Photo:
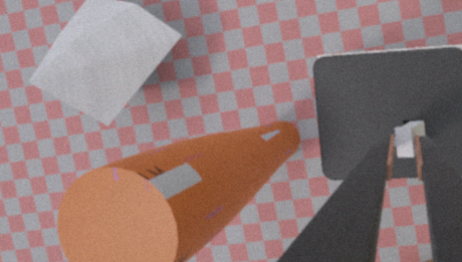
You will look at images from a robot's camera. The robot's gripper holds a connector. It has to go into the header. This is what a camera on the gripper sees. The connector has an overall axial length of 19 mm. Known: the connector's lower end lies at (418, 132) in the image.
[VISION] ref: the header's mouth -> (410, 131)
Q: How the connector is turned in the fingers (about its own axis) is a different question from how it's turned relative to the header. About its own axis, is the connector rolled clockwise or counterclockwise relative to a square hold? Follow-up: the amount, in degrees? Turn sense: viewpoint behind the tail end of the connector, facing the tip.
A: 6 degrees counterclockwise
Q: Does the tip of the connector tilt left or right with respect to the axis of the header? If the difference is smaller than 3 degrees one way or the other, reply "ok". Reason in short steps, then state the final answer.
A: Tip at (418, 132)
10 mm back along its center line: (411, 137)
If it were straight, that would be at (416, 137)
The difference has a component of 5.1 px left
At about 2.67 px/mm, that's 5.1 / 2.67 = 1.9 mm
Its tail end leans asin(1.9 / 10) = 11° that way, so its tip points right
So: Right
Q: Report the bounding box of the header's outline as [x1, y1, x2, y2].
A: [402, 119, 419, 143]
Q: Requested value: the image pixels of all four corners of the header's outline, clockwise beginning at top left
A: (402, 120), (417, 119), (419, 142), (404, 143)
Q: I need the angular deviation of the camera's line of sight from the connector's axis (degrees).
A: 19
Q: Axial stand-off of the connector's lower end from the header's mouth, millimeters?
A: Can't tell exactly when looking along the axis: probably 0 to 5 mm. A side view would settle it.
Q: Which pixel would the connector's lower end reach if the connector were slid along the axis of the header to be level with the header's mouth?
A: (418, 130)
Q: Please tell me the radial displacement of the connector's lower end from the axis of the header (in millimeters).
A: 3.2
